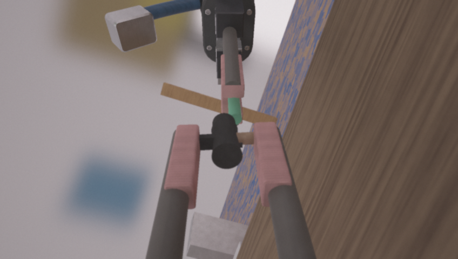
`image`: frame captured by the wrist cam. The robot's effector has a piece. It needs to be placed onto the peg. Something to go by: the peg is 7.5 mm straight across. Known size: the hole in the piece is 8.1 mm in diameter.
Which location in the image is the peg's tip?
[235, 119]
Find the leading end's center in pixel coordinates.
[223, 123]
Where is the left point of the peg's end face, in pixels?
[228, 119]
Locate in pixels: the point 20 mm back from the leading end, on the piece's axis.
[225, 143]
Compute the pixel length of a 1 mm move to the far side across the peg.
1.5
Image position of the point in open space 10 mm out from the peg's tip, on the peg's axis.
[236, 129]
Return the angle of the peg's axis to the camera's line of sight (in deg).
33.4
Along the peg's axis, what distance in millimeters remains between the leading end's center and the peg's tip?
11.9 mm
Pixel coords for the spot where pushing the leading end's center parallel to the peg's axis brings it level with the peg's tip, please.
[223, 111]
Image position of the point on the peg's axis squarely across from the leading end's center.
[236, 131]
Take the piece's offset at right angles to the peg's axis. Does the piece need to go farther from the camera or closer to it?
Farther from the camera, by 6.0 mm.
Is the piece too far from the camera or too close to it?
Too close to the camera, by 6.0 mm.
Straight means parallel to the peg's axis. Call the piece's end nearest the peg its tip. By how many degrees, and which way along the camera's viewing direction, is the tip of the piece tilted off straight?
6.6° away from the camera
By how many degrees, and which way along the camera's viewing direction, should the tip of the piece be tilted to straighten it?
6.6° toward the camera
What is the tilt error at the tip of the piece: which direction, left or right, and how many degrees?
Left, 2.4°
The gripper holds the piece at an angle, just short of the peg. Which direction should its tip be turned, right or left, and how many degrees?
Right, 2.4 degrees
